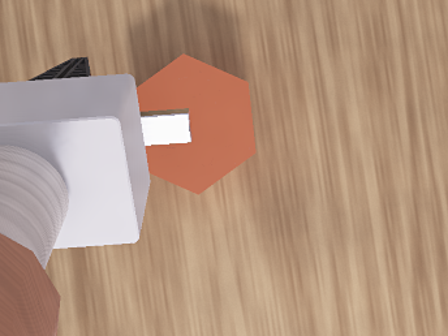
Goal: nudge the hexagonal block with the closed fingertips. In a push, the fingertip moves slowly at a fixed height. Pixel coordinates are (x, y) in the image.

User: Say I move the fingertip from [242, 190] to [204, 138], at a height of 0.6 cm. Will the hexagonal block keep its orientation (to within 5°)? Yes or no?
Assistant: Yes
